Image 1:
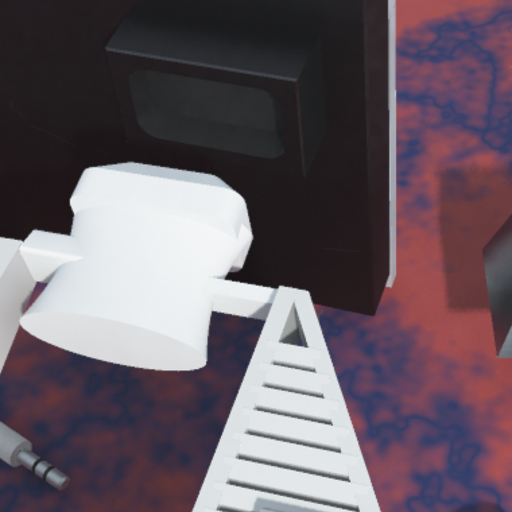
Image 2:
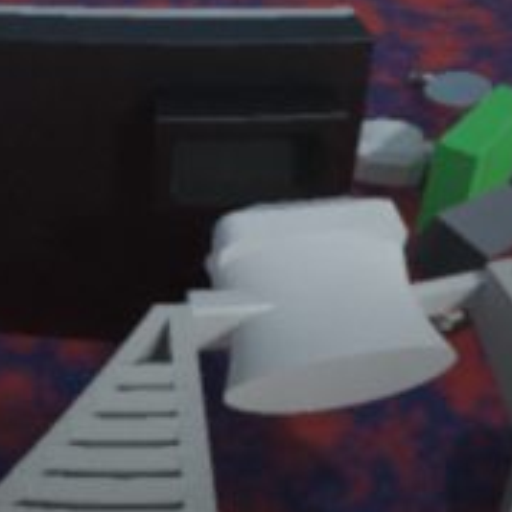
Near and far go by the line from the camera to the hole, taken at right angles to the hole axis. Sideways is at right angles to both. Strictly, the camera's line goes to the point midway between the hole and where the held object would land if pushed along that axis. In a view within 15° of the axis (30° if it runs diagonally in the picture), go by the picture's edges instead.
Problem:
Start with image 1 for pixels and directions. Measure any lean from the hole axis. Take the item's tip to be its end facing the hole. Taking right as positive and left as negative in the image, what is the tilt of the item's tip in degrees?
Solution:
-5°

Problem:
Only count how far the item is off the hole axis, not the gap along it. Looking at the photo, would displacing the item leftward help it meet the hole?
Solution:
Yes

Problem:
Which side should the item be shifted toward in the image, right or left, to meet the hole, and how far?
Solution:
Left, 2 mm

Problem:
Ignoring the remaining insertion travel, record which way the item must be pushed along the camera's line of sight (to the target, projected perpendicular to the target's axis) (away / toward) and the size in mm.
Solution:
Away, 7 mm

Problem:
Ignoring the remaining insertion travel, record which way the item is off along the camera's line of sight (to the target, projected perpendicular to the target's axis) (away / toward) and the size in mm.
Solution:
Toward, 7 mm

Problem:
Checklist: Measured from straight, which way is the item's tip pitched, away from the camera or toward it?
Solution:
The tip is pitched 5° toward the camera.
